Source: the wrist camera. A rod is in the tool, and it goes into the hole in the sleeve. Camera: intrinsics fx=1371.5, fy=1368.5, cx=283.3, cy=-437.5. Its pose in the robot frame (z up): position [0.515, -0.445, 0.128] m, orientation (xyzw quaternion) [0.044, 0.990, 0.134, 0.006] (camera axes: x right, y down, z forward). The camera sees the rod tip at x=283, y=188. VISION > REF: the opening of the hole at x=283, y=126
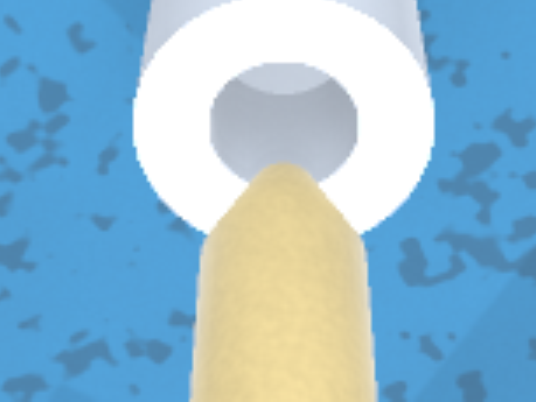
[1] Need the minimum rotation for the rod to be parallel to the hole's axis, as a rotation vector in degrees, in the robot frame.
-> [3, 0, 0]

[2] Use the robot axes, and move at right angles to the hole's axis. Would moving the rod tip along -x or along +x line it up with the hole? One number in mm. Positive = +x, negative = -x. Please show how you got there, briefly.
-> Move right ≈ 0.0 mm, along [-1.00, 0.09, 0.00]
Move farther from the camera ≈ -1.1 mm, along [0.09, 1.00, 0.00]
x: 0.0 × -1.0 + -1.1 × 0.09 = -0.1 mm
Final answer: -0.1

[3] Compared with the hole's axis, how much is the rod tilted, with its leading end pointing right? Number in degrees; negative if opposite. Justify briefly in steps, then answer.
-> Leading end at x=283, y=188
10 mm back along its center line: x=283, y=280
If it were straight, that would be at x=283, y=274
The difference has a component of 0.3 px right
At about 12.26 px/mm, that's 0.3 / 12.26 = 0.0 mm
Its rear end leans asin(0.0 / 10) = 0° that way
Final answer: 0

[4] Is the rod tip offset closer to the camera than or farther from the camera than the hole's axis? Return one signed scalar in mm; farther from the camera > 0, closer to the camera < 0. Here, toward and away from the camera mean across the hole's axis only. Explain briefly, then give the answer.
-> Leading end at x=283, y=188, hole at x=283, y=126
Gap along the axis ≈ 6.9 mm
Pushed straight in, it lands at x=283, y=136
Its miss has a component of 9.8 px farther from the camera
Scale that way ≈ 9.13 px/mm
Offset = 9.8 / 9.13 = 1.1 mm
Final answer: 1.1

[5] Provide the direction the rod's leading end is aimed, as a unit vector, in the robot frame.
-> [0.00, -0.06, -1.00]

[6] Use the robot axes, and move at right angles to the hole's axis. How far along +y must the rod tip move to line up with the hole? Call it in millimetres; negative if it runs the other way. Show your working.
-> Move right ≈ 0.0 mm, along [-1.00, 0.09, 0.00]
Move farther from the camera ≈ -1.1 mm, along [0.09, 1.00, 0.00]
y: 0.0 × 0.09 + -1.1 × 1.0 = -1.1 mm
Final answer: -1.1
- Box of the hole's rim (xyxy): [207, 61, 359, 190]
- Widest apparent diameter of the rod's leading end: 63 px
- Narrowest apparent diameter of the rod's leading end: 50 px
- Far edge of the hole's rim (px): x=283, y=190
